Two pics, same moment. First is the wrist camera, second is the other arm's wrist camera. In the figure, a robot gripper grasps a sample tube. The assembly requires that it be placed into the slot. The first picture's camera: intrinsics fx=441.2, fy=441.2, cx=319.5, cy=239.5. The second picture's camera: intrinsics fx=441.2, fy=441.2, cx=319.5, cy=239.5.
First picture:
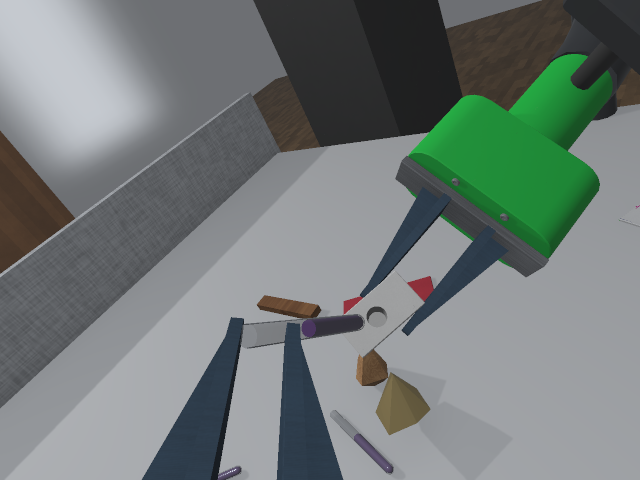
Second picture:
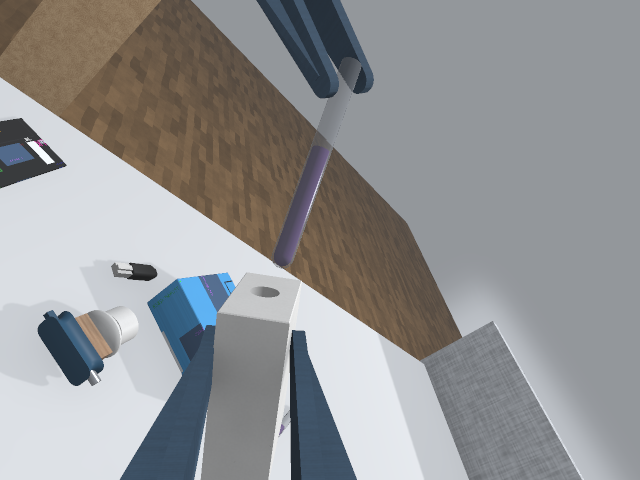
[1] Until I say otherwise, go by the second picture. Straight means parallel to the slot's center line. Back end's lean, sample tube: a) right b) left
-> a

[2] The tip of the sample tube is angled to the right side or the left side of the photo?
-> It is angled to the left side.

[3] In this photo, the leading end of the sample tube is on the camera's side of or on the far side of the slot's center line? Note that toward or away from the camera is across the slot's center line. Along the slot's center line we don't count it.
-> Far side

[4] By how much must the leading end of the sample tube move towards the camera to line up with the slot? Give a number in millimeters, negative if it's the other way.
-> 8.2

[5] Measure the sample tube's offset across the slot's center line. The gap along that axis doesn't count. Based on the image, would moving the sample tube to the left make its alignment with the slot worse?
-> No

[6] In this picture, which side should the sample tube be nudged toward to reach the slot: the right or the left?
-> It should be nudged toward the left.

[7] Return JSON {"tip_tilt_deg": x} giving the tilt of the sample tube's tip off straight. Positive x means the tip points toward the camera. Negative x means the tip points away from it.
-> {"tip_tilt_deg": 20}
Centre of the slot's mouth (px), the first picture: (376, 316)
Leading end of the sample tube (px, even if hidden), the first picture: (360, 322)
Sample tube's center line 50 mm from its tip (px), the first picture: (309, 328)
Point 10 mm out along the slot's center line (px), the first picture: (376, 315)
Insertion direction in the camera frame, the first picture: [0.13, 0.23, 0.96]
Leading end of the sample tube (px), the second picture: (279, 267)
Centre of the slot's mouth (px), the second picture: (264, 291)
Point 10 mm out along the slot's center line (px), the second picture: (268, 266)
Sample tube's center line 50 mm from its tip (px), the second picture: (320, 151)
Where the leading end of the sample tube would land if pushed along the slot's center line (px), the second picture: (276, 285)
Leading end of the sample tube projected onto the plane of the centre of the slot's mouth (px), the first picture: (360, 322)

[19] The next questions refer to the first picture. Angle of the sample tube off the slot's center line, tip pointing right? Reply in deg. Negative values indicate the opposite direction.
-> 23

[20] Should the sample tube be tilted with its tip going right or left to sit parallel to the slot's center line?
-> Left
